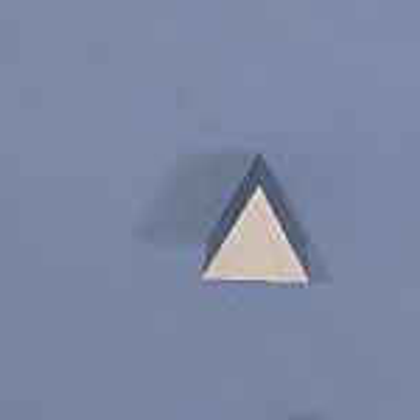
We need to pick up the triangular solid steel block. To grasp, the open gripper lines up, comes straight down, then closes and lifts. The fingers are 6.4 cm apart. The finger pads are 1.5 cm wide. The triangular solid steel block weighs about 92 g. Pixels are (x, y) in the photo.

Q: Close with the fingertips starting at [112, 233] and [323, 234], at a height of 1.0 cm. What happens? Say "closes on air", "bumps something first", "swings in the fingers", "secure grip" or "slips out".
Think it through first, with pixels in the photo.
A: Way in: clear.
The fingers overlap it by 1.6 cm from their tips.
Width at the pads: 2.8 cm
Once gripped, the pads press on it head-on.
Weight: about 92 g
Center of mass: [257, 229], 0.6 cm horizontally from the middle of where it's gripped
The pads can hold that.
Answer: secure grip
